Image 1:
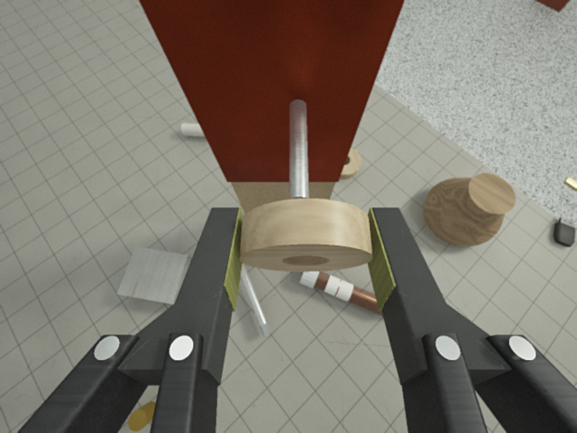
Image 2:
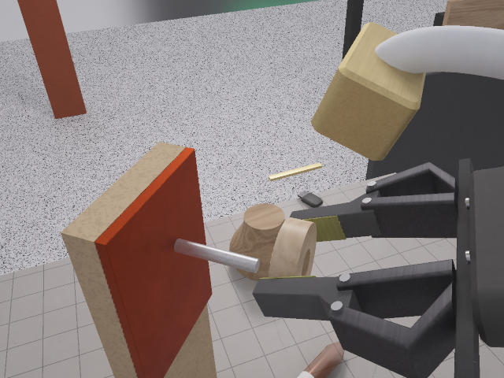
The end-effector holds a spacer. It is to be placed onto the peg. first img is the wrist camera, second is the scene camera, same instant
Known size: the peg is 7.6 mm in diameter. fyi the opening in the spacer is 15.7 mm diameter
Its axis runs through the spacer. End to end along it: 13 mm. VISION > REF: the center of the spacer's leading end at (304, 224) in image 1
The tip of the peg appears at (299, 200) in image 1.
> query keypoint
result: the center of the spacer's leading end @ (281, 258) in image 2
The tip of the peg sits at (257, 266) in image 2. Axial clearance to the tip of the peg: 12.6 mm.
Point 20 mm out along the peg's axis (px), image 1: (299, 250)
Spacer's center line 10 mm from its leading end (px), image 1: (305, 252)
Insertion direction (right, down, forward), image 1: [0.00, -0.93, 0.36]
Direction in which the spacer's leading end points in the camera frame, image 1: [0.00, -0.92, 0.38]
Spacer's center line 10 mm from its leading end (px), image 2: (300, 263)
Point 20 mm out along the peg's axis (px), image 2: (294, 275)
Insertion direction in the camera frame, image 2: [-0.93, -0.19, 0.31]
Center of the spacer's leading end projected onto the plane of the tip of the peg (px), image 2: (258, 252)
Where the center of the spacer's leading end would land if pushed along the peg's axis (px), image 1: (303, 191)
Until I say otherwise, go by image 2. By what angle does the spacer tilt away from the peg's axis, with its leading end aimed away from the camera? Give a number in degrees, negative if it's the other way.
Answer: 1
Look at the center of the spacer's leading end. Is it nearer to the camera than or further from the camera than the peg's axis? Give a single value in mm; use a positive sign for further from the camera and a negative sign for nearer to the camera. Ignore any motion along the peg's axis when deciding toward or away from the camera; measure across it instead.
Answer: -5.2
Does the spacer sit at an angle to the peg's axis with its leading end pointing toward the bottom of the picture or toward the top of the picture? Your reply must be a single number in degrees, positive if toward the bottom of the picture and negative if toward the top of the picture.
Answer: 1
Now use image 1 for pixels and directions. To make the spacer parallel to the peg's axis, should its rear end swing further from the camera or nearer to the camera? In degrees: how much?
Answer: Further, 1 degree
